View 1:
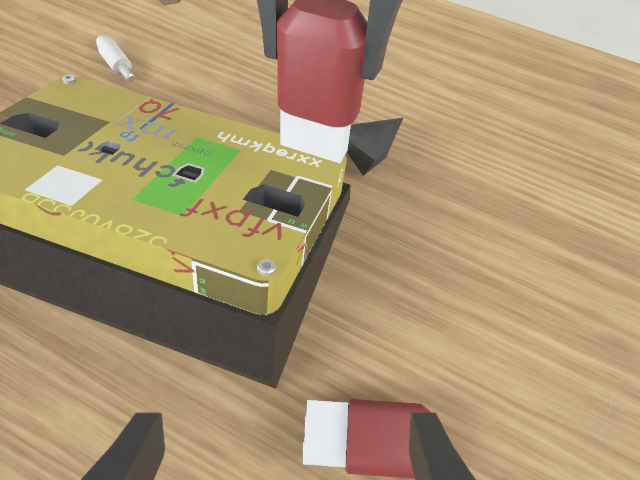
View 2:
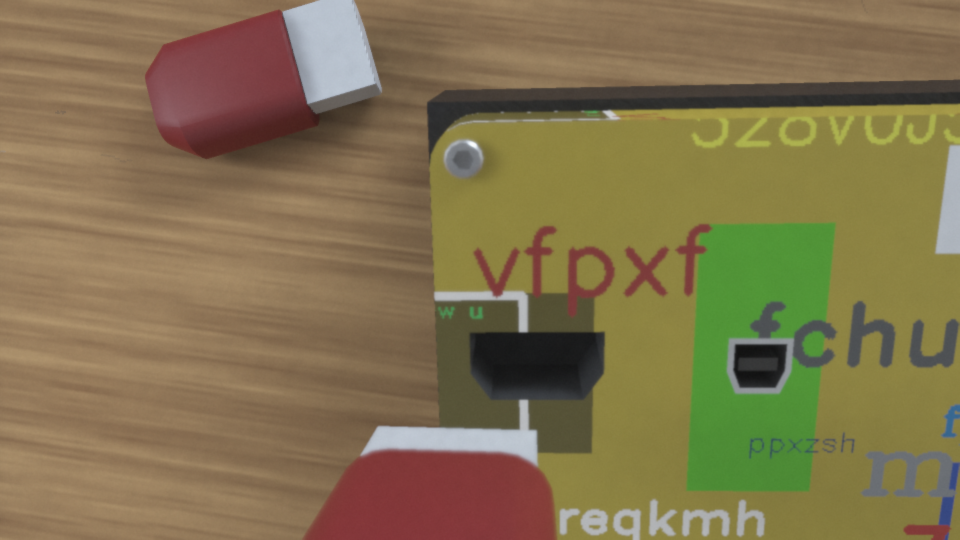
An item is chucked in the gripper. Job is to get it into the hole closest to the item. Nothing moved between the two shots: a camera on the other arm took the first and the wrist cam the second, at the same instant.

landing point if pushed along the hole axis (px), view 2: (467, 393)
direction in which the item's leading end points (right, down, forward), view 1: [-0.06, 0.61, 0.79]
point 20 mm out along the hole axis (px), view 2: (539, 419)
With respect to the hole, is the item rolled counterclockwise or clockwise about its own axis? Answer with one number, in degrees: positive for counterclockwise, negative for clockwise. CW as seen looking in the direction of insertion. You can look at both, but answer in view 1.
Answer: -1
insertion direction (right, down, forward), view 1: [-0.10, 0.72, 0.68]
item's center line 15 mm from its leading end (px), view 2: (445, 513)
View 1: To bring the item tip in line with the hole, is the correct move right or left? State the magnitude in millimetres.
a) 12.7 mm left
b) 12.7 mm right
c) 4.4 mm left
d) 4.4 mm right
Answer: a
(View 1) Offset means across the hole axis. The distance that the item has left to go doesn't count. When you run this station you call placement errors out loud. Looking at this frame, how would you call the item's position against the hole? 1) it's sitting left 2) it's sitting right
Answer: 2
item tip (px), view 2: (456, 469)
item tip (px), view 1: (316, 143)
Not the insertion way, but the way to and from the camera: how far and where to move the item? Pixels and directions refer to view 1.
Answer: 1.0 mm closer to the camera
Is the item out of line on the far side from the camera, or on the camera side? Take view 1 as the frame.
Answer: On the far side from the camera, 1.0 mm.
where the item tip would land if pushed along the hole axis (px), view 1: (309, 200)
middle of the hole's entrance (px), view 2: (537, 366)
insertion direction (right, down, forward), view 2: [0.05, -0.27, 0.96]
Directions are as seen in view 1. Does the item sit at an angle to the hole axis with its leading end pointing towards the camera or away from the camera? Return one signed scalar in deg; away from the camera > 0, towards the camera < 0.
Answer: 9
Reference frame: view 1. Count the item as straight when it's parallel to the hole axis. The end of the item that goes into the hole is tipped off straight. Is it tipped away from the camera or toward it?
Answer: away
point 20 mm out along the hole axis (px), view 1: (279, 154)
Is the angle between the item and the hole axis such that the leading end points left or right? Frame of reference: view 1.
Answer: right
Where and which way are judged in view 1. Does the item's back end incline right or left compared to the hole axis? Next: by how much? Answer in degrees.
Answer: 2° left
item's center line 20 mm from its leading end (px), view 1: (319, 96)
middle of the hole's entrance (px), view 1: (276, 198)
